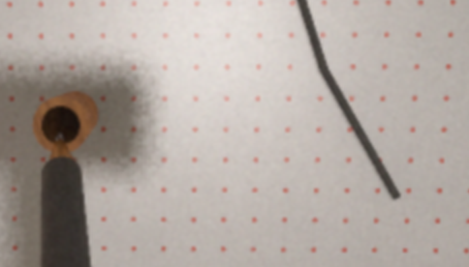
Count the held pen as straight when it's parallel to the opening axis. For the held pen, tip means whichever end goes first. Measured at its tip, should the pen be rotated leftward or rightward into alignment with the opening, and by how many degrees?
Rightward, 7°
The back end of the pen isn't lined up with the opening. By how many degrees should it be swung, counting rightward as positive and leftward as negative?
-7°
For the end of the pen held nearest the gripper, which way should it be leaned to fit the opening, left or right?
left
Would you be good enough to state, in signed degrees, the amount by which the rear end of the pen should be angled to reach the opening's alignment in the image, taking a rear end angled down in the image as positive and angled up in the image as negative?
-19°
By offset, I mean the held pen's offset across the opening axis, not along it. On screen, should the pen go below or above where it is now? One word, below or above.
above
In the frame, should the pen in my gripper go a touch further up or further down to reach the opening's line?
up
